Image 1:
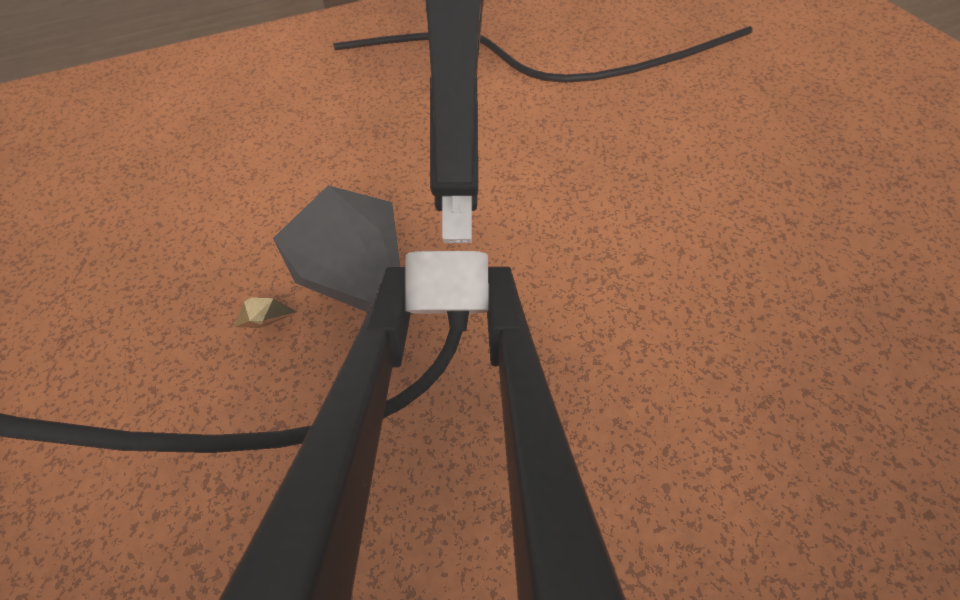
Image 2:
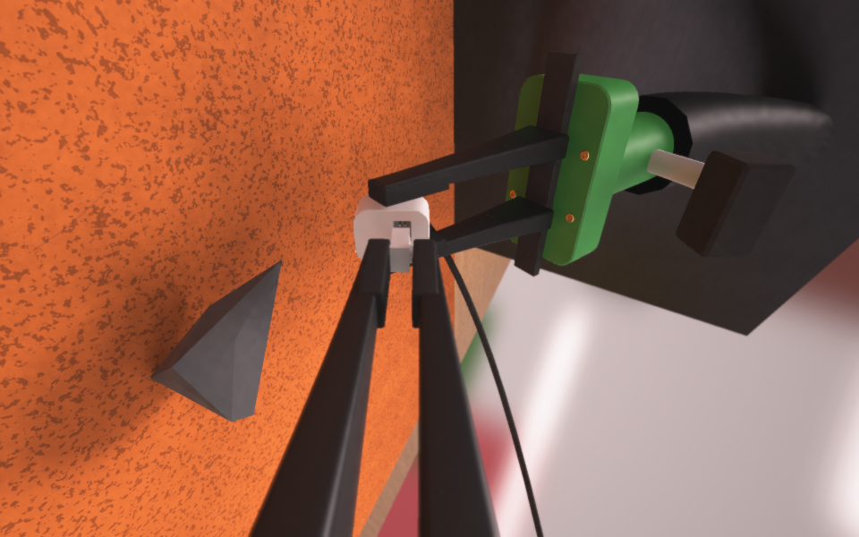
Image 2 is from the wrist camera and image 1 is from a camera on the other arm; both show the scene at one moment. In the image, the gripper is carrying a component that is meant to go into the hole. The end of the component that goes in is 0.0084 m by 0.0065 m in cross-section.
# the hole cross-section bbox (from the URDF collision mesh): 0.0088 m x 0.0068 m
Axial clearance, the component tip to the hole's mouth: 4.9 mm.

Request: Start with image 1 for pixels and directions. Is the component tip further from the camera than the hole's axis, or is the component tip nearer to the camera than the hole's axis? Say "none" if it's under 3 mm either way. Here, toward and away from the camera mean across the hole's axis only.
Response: none
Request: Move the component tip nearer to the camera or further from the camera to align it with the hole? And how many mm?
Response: 0 mm
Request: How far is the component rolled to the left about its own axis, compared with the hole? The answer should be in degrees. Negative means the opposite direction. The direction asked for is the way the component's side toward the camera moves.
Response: 0
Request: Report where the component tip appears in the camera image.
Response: (457, 240)
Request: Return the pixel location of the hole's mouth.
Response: (457, 257)
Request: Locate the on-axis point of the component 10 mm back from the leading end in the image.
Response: (457, 207)
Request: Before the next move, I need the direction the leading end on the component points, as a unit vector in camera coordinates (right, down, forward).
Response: [0.01, 1.00, -0.07]
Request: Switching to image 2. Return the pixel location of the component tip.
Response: (401, 237)
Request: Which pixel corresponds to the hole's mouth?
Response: (402, 231)
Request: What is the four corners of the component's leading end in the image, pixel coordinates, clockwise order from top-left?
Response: (392, 227), (409, 227), (410, 247), (393, 246)
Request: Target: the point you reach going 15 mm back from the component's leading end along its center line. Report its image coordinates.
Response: (399, 257)
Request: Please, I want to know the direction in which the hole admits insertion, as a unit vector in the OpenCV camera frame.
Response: [-0.02, -0.54, 0.84]
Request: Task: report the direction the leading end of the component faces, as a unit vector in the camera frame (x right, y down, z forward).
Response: [-0.02, -0.54, 0.84]
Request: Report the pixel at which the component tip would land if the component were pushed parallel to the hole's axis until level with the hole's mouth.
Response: (402, 231)
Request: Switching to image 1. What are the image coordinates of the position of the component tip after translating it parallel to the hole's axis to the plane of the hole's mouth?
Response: (457, 257)
